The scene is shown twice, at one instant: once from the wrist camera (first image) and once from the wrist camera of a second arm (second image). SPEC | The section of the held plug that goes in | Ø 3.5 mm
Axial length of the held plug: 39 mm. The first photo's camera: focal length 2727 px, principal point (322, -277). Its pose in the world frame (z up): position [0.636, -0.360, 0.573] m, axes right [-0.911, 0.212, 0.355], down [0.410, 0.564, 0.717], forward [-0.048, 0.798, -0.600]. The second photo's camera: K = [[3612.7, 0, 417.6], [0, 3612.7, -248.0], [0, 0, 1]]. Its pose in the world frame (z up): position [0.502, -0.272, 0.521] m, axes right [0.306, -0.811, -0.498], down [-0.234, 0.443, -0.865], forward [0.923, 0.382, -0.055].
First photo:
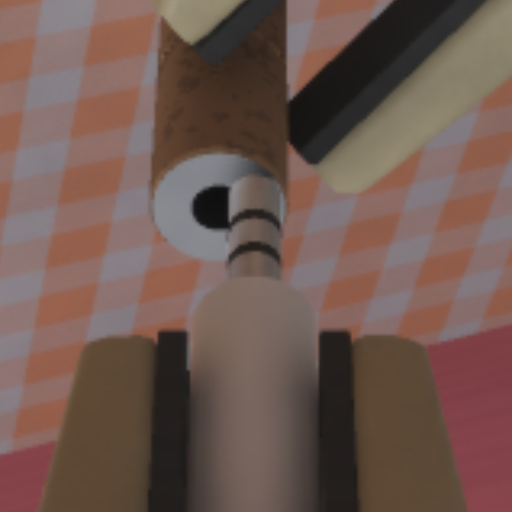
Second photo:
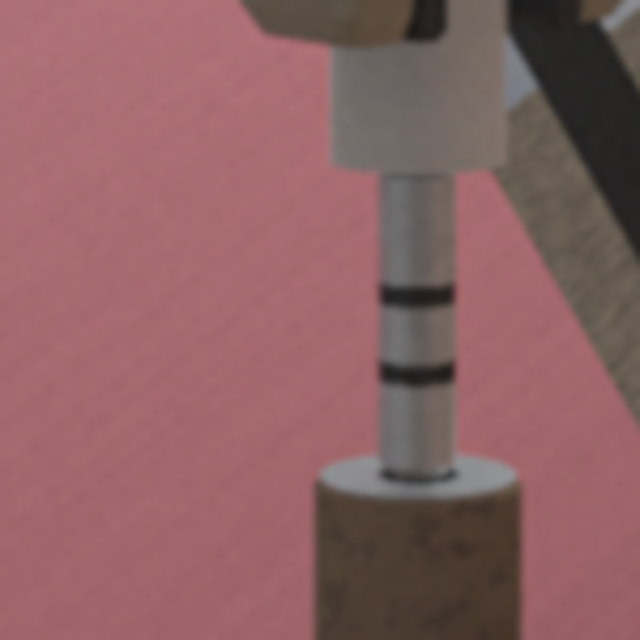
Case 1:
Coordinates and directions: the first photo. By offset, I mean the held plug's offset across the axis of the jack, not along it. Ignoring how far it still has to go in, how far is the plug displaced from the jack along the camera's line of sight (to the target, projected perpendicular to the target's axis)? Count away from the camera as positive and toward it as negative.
-2.0 mm
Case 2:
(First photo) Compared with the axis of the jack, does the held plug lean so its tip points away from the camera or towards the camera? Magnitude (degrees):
0 deg
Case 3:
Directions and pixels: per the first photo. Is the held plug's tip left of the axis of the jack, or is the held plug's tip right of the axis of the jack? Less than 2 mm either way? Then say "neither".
right
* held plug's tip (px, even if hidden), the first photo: (254, 191)
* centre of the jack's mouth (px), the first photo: (219, 207)
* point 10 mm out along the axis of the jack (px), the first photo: (216, 301)
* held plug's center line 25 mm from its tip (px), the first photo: (253, 446)
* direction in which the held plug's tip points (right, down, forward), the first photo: [-0.02, -0.45, 0.89]
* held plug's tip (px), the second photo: (417, 472)
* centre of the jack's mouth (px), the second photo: (418, 475)
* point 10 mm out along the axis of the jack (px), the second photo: (418, 258)
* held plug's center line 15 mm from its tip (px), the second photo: (417, 140)
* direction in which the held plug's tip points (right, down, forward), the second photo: [0.00, 1.00, 0.03]
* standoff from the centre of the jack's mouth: 0.8 mm
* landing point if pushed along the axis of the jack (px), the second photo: (417, 491)
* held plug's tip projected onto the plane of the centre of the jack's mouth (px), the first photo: (254, 184)
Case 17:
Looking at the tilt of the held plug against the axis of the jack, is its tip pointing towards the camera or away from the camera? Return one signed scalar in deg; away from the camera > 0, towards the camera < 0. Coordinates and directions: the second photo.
0
